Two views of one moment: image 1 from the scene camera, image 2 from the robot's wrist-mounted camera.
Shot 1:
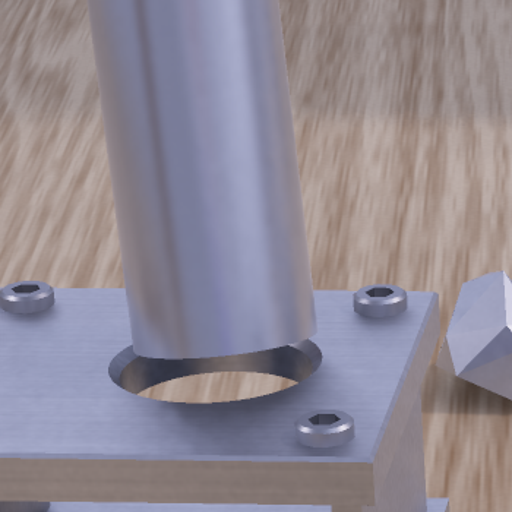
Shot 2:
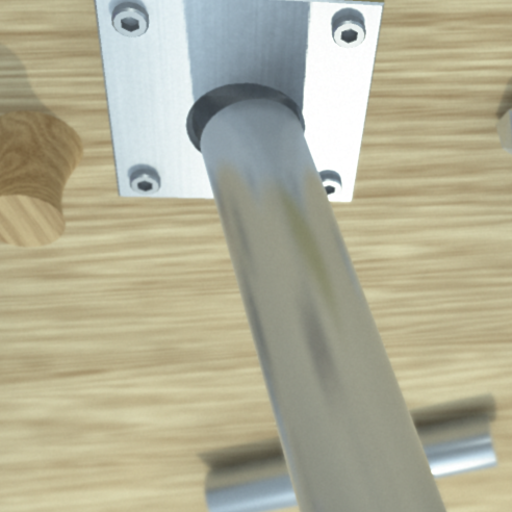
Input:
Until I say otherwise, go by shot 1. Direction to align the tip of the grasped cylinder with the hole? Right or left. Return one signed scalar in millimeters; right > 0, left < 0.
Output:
-1.2
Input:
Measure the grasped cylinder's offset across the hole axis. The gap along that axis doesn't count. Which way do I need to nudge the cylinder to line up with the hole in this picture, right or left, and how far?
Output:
Left, 1.2 mm
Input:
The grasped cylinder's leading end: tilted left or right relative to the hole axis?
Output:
right
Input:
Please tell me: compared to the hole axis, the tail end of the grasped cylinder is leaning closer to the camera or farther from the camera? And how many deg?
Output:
12 deg farther
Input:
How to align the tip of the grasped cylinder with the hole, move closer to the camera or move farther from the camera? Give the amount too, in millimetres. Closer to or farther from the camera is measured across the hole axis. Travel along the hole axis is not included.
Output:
0.7 mm closer
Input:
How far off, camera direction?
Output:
0.7 mm too far from the camera.
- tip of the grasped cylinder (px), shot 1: (226, 340)
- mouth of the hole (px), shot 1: (215, 362)
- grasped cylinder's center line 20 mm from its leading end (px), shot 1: (201, 147)
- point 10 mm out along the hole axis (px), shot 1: (208, 271)
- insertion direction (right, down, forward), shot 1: [0.01, 0.91, 0.42]
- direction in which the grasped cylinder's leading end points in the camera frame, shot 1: [0.08, 0.97, 0.24]
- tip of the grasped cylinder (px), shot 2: (251, 140)
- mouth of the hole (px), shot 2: (246, 127)
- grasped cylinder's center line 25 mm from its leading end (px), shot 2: (282, 235)
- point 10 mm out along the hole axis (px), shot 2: (247, 167)
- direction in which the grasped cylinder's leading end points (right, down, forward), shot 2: [-0.31, -0.74, 0.60]
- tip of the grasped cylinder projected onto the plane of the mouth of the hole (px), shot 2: (251, 132)
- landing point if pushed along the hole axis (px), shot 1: (227, 359)
